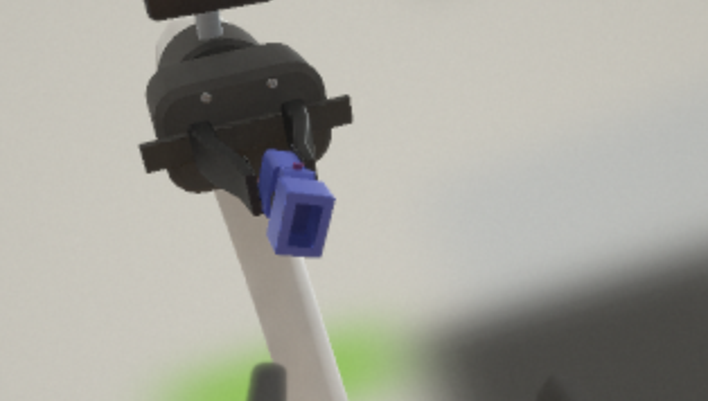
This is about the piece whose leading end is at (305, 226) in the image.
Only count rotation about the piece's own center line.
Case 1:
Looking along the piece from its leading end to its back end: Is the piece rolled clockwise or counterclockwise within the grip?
clockwise
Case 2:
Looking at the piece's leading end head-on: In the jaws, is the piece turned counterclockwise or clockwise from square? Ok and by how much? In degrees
clockwise, 22 deg
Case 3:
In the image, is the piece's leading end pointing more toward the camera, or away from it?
toward
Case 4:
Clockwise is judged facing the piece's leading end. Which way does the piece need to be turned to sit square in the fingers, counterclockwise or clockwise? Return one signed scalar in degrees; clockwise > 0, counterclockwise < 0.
-22
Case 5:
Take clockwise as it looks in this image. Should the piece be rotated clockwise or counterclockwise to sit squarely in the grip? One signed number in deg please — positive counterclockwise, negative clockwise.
22
